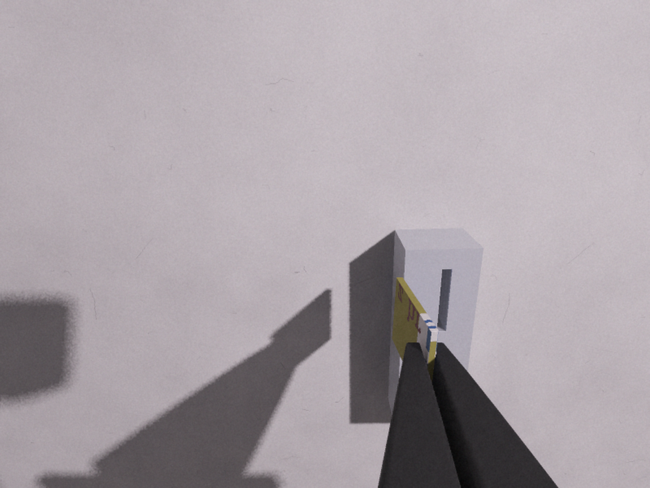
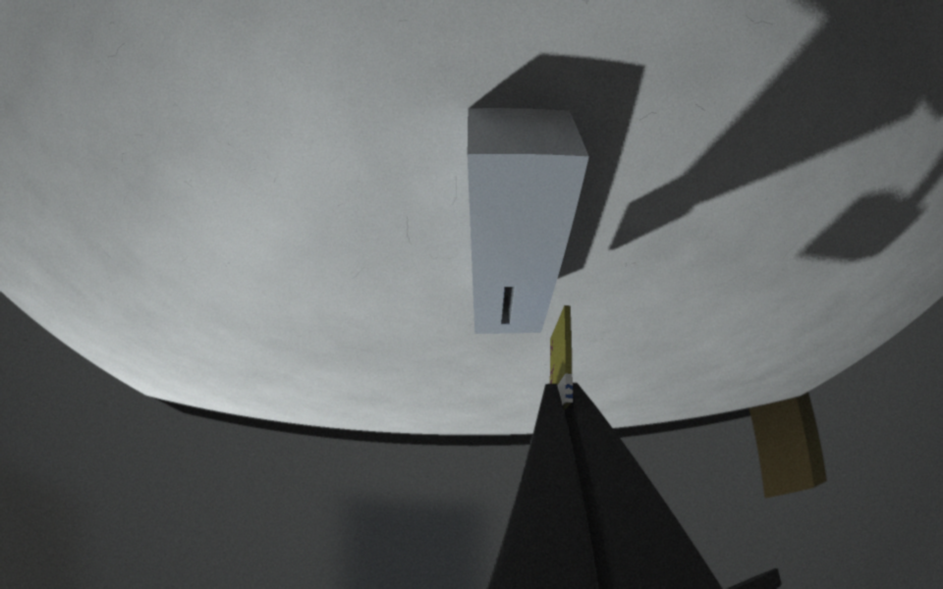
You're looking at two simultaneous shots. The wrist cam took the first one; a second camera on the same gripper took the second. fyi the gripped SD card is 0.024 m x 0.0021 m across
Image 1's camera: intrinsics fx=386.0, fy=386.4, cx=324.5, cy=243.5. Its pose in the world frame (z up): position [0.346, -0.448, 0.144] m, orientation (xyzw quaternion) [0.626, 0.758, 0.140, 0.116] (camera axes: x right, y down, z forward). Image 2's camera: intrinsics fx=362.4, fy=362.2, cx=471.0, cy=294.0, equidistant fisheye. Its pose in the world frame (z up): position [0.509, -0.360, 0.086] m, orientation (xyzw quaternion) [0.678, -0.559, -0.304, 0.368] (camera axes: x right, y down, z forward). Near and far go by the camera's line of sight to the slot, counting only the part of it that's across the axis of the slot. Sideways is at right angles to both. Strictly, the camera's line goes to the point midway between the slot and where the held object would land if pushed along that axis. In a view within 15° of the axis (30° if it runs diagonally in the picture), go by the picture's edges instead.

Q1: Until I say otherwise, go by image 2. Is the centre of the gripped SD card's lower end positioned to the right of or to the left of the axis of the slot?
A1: Right
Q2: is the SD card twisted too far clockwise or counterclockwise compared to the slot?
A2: clockwise
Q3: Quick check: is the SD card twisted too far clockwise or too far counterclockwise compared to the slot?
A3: clockwise
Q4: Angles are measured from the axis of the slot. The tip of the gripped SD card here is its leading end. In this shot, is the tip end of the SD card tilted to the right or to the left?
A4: It's tilted to the right.
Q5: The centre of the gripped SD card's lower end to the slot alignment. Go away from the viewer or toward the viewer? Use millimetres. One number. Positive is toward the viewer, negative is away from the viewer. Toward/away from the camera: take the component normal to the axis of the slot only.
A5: 4.1
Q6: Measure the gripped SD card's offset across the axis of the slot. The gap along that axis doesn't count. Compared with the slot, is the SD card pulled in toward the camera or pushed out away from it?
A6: Pushed out
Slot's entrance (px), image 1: [443, 301]
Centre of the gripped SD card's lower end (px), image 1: [397, 308]
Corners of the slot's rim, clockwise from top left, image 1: [442, 269], [451, 269], [445, 331], [436, 331]
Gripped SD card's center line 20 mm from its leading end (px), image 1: [415, 343]
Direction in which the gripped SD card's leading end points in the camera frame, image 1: [-0.11, -0.35, 0.93]
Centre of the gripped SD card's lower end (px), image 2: [559, 322]
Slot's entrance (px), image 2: [507, 307]
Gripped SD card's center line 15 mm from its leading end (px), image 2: [559, 362]
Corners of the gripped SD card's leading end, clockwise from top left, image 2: [564, 304], [570, 305], [555, 338], [550, 337]
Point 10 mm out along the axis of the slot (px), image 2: [509, 332]
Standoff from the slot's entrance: 6.1 mm
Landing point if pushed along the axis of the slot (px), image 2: [557, 307]
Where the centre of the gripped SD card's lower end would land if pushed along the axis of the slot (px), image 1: [394, 299]
